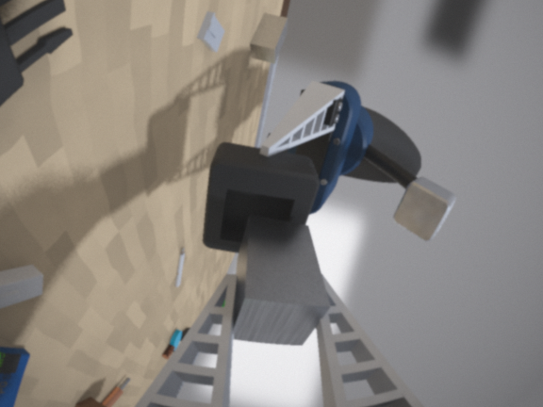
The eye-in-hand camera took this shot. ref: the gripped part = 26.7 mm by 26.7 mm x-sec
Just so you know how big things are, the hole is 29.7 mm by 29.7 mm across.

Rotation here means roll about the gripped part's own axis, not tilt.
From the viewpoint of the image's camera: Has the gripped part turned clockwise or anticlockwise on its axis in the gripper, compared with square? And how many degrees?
Clockwise, 14°
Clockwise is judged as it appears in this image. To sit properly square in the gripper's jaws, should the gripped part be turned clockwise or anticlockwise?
Anticlockwise
